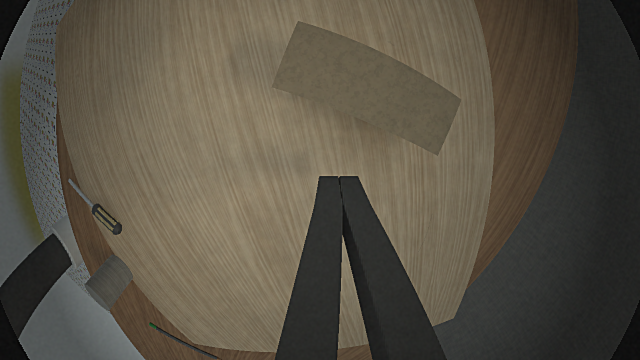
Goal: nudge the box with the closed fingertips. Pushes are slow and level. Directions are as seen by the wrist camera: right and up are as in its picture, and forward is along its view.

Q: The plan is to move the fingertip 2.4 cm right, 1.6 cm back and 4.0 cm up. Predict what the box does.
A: It slides, and turns counterclockwise by about 25° (seen from above).

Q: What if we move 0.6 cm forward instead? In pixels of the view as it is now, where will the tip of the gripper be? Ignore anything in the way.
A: (336, 188)

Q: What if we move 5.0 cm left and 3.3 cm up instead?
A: (242, 125)
